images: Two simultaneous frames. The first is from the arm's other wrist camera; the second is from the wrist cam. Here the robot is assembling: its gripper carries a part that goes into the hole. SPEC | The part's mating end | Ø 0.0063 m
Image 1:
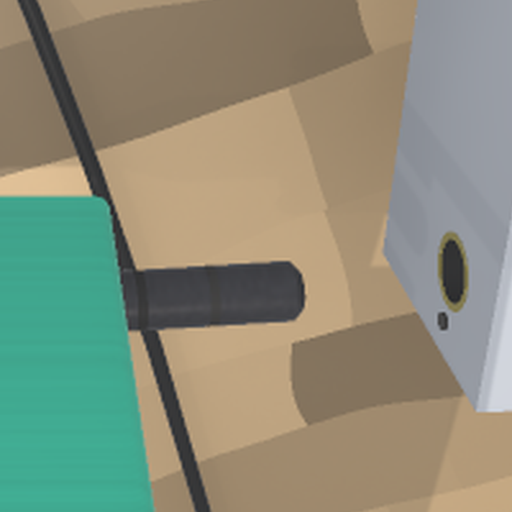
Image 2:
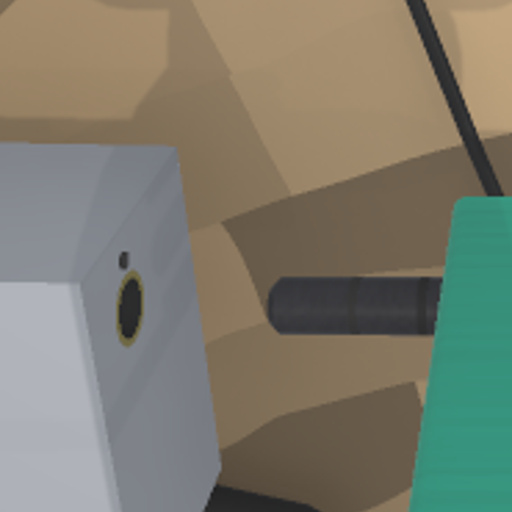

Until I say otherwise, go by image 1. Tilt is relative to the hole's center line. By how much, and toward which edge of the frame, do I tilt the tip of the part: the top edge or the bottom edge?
2.1° toward the bottom edge

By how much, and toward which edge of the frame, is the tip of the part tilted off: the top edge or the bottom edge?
2.1° toward the top edge
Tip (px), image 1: (299, 290)
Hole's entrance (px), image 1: (452, 271)
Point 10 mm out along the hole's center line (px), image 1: (359, 273)
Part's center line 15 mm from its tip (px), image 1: (157, 299)
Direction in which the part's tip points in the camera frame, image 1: [1.00, -0.06, 0.04]
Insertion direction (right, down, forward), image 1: [1.00, -0.02, 0.04]
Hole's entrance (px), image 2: (130, 308)
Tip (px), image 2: (273, 305)
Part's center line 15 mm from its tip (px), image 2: (407, 306)
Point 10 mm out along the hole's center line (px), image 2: (218, 310)
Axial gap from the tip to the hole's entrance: 16.4 mm
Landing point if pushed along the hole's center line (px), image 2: (126, 301)
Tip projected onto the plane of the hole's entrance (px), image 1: (453, 286)

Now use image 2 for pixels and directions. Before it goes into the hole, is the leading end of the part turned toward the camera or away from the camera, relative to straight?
away

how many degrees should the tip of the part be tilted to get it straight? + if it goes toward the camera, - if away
+1.9°
